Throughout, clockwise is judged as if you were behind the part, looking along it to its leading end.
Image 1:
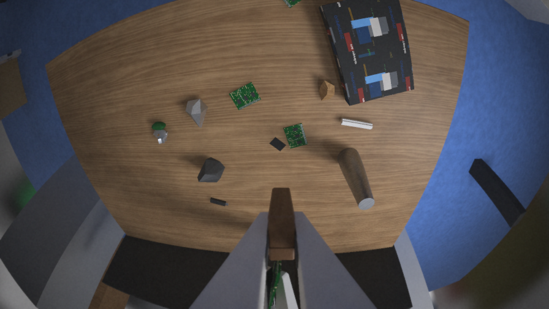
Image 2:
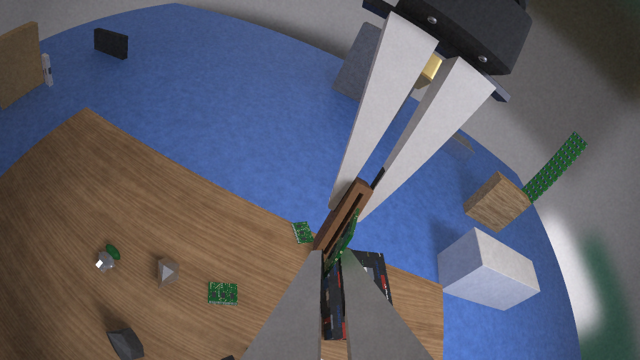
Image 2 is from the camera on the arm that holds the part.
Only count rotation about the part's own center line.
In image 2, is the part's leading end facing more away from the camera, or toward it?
away
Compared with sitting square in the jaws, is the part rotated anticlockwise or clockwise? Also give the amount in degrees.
clockwise, 30°
